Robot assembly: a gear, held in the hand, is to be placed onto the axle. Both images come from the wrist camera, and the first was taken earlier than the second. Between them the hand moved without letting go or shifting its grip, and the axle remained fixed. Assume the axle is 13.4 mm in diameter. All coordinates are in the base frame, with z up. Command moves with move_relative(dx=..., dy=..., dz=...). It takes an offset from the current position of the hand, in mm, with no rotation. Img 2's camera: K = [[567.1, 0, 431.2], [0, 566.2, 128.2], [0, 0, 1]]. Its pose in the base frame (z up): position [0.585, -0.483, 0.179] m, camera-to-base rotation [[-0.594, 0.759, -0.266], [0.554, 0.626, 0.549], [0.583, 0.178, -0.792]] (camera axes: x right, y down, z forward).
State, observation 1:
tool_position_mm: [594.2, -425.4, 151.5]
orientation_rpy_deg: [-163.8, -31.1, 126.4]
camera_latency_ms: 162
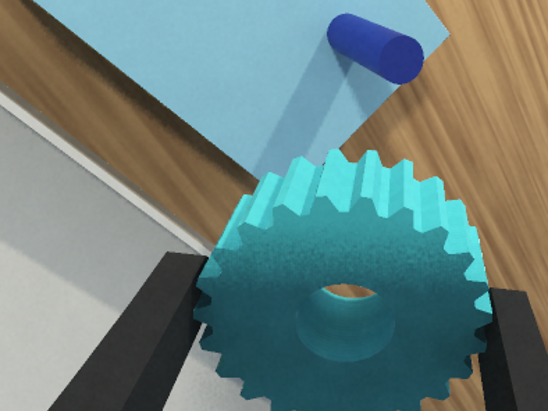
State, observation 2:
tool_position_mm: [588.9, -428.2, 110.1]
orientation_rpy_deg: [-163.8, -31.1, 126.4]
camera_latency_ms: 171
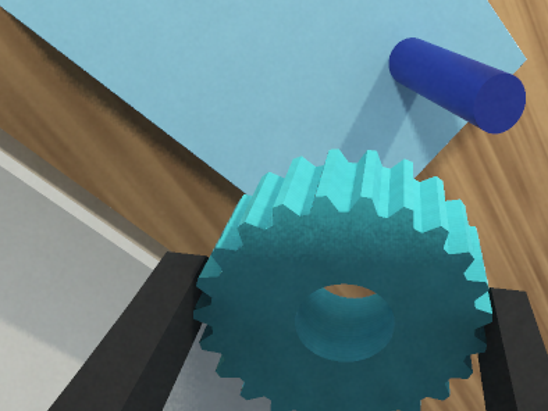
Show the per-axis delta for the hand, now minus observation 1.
[-5.3, -2.8, -41.4]
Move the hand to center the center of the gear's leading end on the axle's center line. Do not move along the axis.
move_relative(dx=-40.9, dy=14.6, dz=7.1)
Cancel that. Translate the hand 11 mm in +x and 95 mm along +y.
move_relative(dx=11.0, dy=95.0, dz=0.0)
